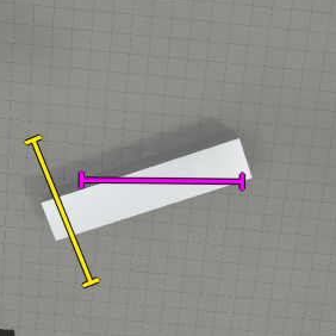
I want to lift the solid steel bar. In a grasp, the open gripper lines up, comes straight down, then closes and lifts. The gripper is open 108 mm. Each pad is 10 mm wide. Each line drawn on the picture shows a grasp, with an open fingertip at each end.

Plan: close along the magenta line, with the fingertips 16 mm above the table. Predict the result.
A finger hits the solid steel bar on the way in.
